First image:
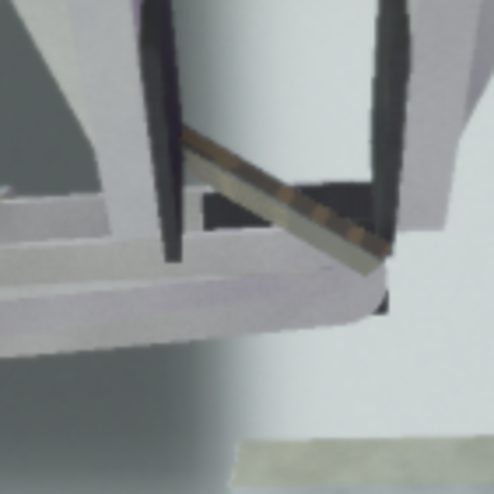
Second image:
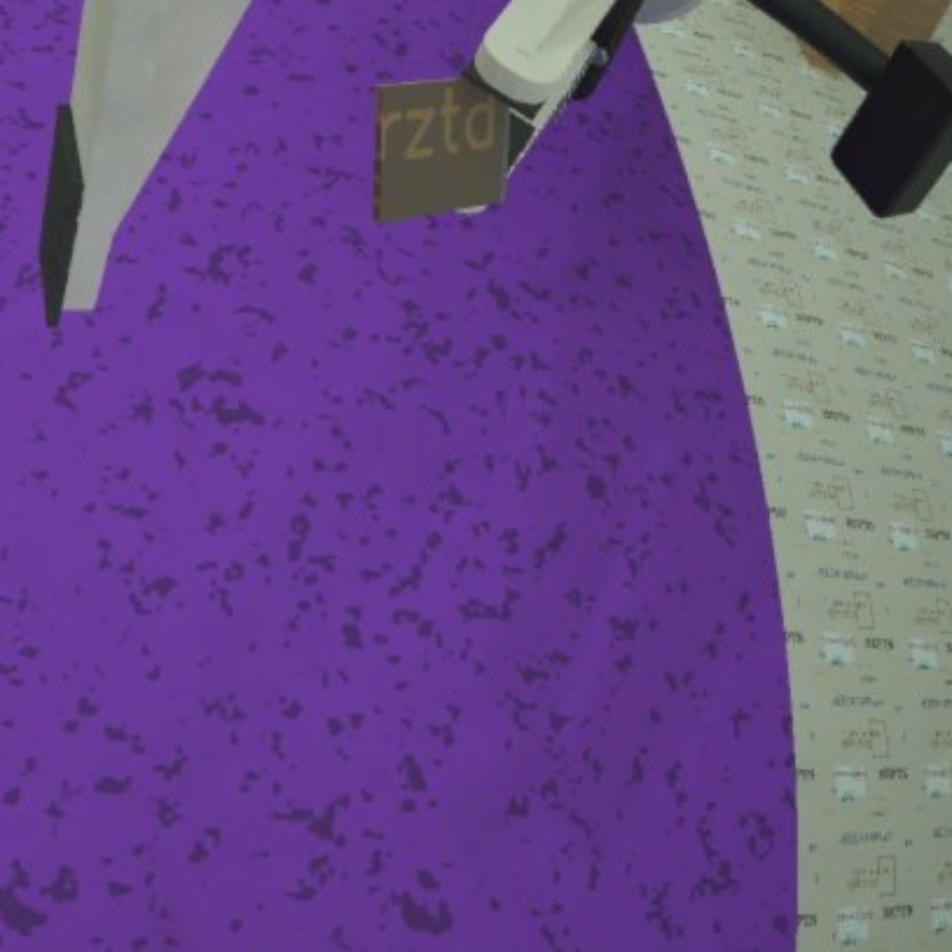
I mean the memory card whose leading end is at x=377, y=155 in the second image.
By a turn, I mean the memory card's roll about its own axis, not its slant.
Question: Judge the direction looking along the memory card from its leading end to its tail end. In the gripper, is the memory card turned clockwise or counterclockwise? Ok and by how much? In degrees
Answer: counterclockwise, 31°

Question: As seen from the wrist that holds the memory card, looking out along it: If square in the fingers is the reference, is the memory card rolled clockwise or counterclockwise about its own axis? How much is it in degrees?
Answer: clockwise, 31°
